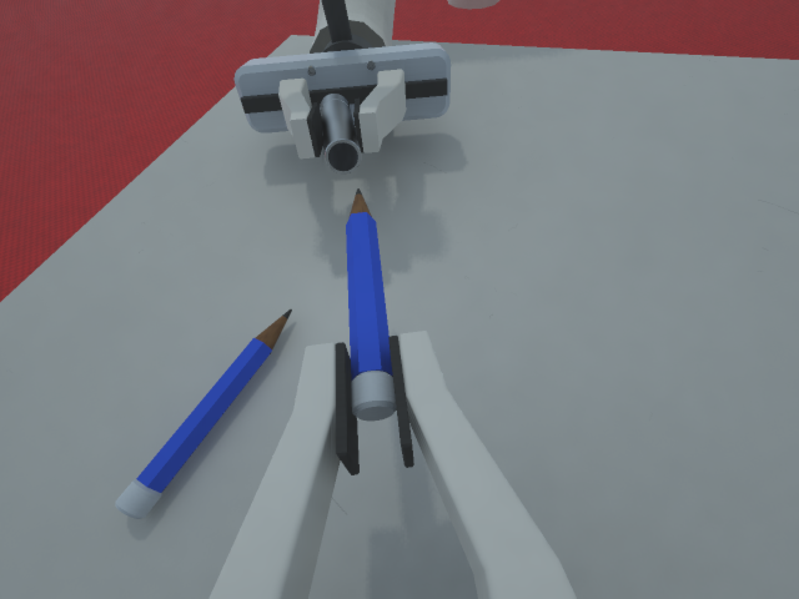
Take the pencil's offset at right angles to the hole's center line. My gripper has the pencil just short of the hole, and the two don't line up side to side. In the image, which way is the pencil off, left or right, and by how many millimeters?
Right, 3.7 mm

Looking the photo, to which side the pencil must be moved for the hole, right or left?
Left

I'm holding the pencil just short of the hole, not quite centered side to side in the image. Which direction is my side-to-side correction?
Leftward.

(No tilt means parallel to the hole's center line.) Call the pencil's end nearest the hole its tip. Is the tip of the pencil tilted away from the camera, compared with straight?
No

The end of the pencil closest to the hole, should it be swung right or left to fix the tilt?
It should be swung left.
